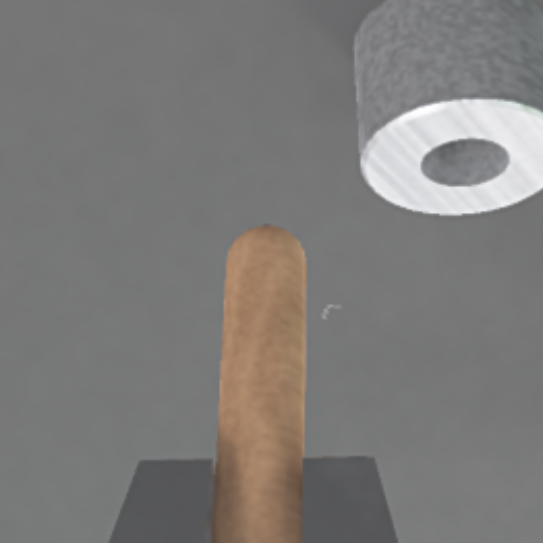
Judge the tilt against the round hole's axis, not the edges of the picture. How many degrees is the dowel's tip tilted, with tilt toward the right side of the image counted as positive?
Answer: 2°

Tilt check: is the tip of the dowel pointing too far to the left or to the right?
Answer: right

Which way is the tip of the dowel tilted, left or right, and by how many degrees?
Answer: Right, 2 degrees

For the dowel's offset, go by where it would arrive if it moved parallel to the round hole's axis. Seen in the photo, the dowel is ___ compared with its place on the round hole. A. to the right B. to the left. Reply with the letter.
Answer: B

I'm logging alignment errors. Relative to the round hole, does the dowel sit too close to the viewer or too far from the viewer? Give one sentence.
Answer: It sits too far from the viewer.

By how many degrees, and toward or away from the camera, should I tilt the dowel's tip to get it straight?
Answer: 2 degrees, toward the camera.
